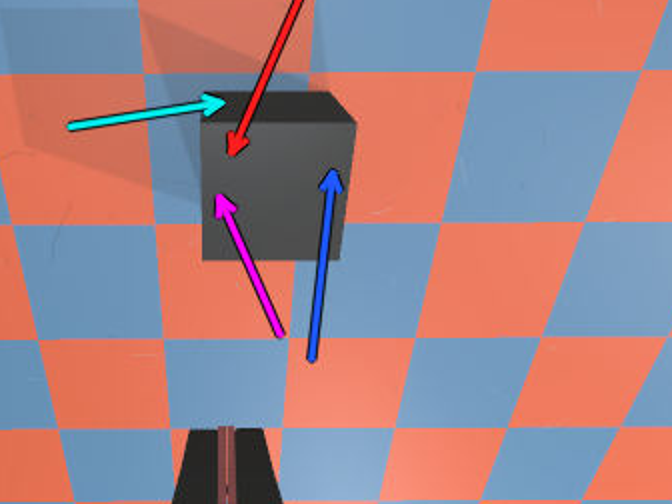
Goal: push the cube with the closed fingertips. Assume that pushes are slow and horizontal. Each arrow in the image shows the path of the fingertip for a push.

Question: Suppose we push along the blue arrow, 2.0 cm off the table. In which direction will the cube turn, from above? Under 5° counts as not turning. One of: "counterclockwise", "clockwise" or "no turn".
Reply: counterclockwise
